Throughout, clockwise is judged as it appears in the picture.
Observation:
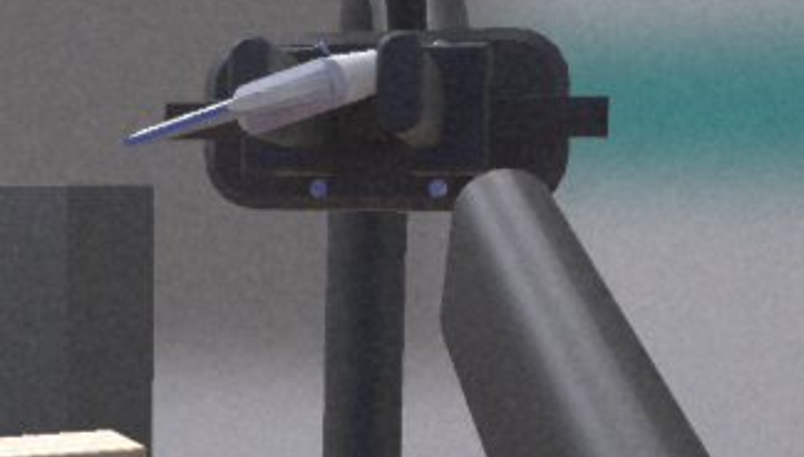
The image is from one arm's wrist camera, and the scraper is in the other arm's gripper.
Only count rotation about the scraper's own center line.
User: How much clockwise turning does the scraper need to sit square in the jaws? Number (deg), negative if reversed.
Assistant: 18

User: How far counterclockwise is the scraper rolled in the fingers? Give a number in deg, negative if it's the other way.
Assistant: 18
